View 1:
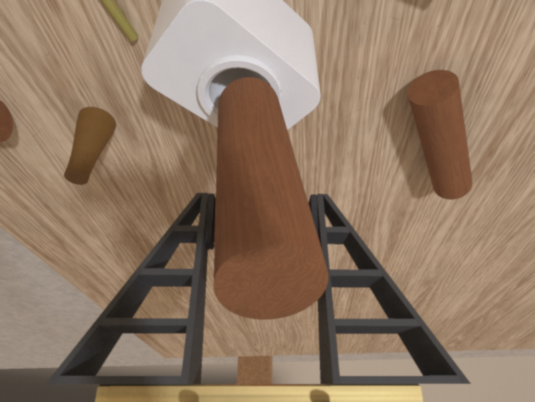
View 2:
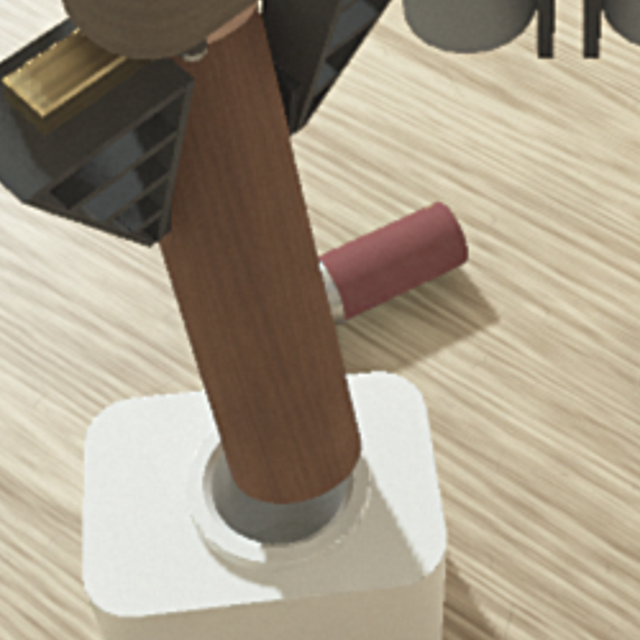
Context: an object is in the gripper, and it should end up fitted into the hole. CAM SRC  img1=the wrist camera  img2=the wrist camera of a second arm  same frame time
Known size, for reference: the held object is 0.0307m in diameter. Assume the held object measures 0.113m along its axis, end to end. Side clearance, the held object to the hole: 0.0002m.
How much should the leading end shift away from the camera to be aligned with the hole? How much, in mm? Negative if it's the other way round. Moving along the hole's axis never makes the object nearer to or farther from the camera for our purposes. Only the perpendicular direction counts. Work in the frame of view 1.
-1

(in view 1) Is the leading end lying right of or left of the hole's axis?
right

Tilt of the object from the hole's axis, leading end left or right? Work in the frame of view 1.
left

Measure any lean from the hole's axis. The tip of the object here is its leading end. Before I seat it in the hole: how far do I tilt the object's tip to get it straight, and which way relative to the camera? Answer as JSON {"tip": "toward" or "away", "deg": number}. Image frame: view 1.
{"tip": "toward", "deg": 17}

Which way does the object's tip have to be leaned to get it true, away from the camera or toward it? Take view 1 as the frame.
Toward
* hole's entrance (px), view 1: (239, 96)
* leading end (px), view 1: (248, 107)
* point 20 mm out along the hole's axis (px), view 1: (237, 124)
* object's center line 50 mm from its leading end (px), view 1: (255, 160)
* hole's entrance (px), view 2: (278, 479)
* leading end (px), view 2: (295, 453)
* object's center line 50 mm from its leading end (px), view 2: (248, 282)
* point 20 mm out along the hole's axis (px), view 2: (272, 433)
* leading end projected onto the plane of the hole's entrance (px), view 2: (297, 468)
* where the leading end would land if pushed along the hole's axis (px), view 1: (249, 99)

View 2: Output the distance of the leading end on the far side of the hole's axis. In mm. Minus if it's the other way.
2
